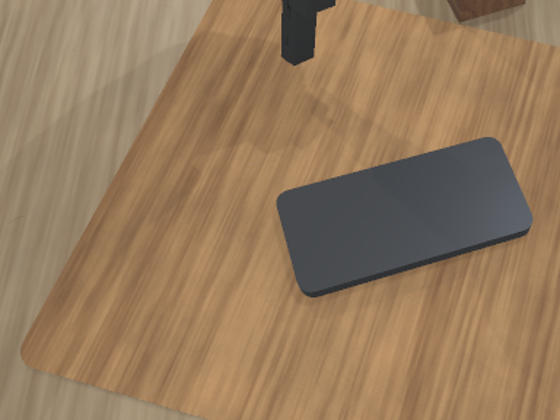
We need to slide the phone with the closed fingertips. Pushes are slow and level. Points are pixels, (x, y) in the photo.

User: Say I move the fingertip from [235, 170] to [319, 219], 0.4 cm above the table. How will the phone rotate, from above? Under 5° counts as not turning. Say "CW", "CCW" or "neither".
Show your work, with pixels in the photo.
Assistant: In the photo, it goes mostly right.
The center of mass is at [404, 213].
The push's line passes below the center of mass.
Pushing right, below the center of mass, turns it counterclockwise.
Answer: CCW
